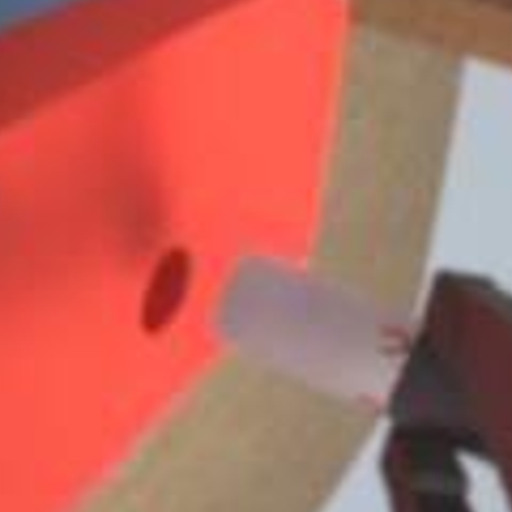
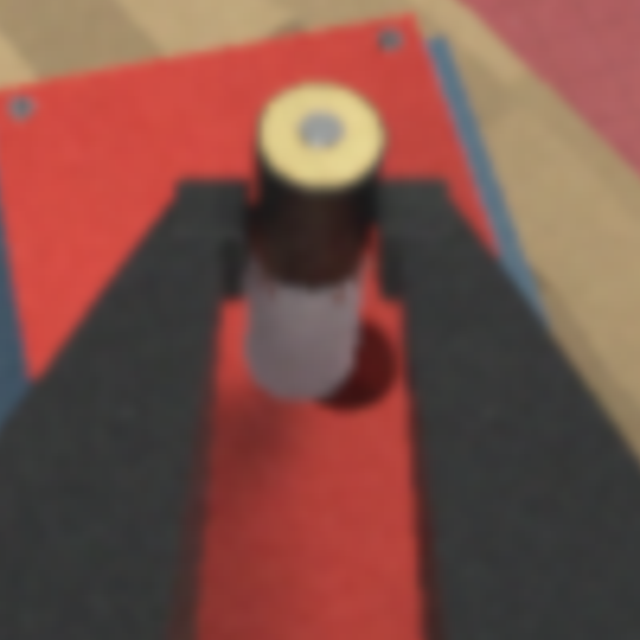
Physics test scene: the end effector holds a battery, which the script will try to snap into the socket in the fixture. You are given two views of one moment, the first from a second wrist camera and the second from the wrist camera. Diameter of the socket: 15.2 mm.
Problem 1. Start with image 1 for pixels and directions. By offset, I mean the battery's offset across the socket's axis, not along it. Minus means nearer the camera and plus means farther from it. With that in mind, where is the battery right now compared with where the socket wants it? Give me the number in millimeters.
-8.2 mm

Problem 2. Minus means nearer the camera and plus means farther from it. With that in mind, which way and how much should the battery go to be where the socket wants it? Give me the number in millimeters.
+8.2 mm

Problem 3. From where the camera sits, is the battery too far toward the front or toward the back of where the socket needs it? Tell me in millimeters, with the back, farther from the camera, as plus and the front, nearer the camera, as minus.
-8.2 mm

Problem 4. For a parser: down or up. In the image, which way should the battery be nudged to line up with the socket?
down

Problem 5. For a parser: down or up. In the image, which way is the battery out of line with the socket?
up

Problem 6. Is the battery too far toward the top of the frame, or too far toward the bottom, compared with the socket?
Too far toward the top

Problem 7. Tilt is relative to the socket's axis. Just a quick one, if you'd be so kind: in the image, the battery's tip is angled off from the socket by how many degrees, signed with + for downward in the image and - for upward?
-2.5°

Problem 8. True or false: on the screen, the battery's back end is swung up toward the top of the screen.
False

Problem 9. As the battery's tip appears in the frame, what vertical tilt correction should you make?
Tip tilted down
